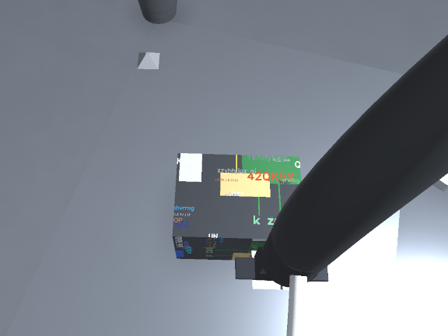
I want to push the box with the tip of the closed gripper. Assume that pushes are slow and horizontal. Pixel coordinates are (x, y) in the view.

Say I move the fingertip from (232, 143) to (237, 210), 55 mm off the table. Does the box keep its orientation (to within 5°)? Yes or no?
Yes
